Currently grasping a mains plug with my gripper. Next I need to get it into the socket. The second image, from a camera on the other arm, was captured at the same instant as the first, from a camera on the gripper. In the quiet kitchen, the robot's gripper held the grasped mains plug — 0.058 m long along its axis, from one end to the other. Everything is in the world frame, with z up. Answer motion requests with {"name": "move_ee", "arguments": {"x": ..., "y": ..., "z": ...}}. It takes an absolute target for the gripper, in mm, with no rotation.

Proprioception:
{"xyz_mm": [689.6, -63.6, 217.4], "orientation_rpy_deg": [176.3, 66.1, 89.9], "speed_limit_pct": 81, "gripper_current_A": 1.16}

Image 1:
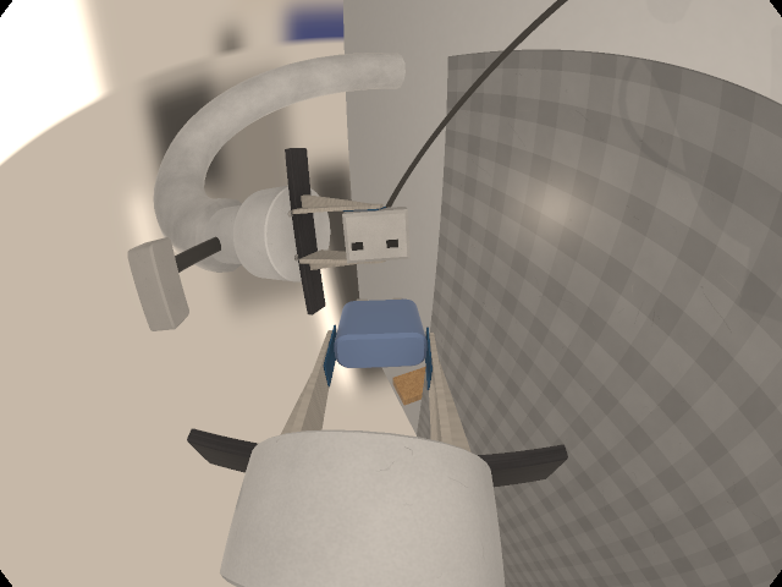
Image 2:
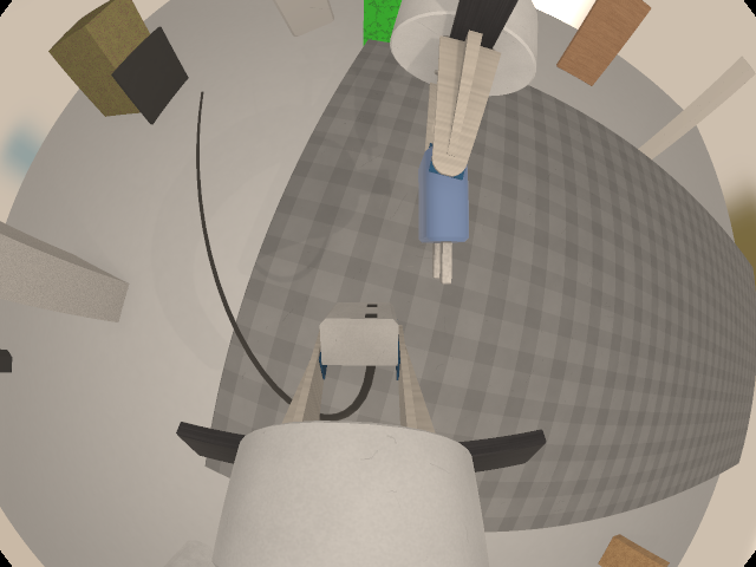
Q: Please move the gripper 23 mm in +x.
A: {"name": "move_ee", "arguments": {"x": 712.6, "y": -63.6, "z": 217.4}}
